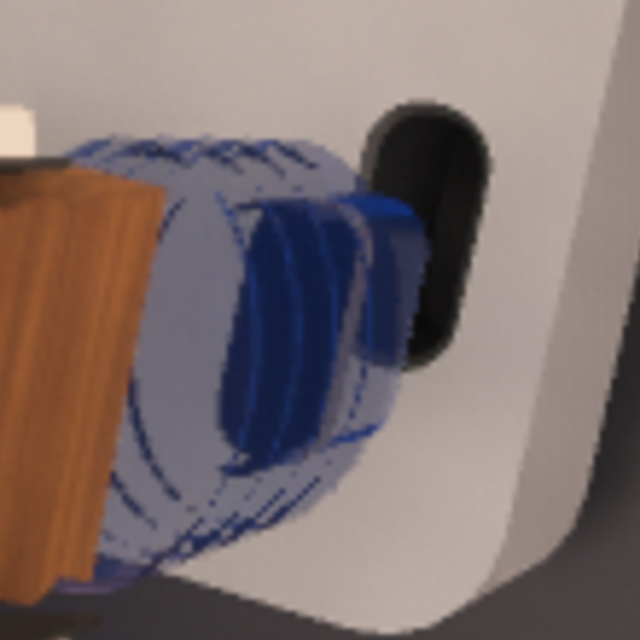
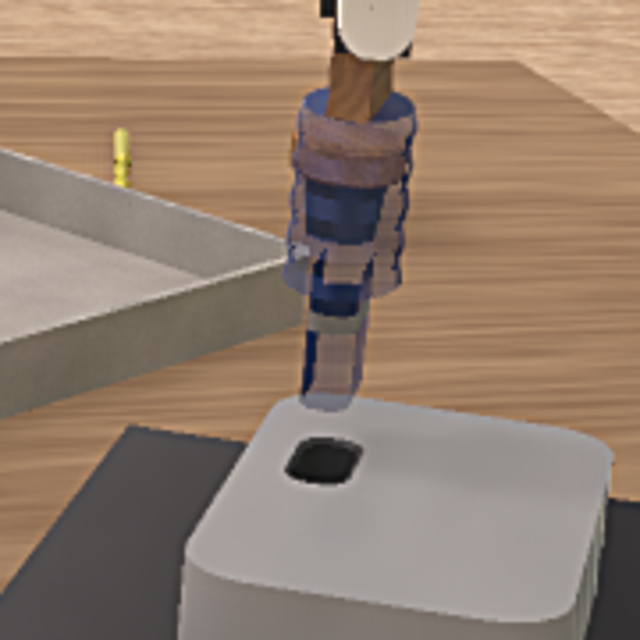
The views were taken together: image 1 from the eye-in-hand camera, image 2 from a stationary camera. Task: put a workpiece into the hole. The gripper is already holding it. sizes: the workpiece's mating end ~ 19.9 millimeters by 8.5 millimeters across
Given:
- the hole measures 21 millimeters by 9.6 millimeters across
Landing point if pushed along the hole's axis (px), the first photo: (406, 309)
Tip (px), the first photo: (364, 316)
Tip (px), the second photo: (331, 393)
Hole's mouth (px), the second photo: (324, 460)
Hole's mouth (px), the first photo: (409, 236)
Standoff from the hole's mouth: 0.0102 m
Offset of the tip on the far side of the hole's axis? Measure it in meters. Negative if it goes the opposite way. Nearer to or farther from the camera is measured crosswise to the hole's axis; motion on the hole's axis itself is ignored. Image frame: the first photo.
0.0012
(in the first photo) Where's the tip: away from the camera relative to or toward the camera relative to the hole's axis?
Away
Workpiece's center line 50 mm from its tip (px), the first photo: (90, 369)
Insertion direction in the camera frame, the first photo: [0.26, -0.09, 0.96]
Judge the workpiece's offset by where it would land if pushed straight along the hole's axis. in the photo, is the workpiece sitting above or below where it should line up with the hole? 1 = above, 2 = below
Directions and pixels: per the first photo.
2
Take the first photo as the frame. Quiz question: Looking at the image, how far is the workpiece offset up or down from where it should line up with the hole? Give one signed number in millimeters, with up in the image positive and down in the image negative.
-6.0 mm
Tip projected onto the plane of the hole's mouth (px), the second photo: (325, 447)
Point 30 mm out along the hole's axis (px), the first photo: (275, 249)
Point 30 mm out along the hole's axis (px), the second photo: (342, 296)
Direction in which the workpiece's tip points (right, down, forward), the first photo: [0.25, -0.09, 0.96]
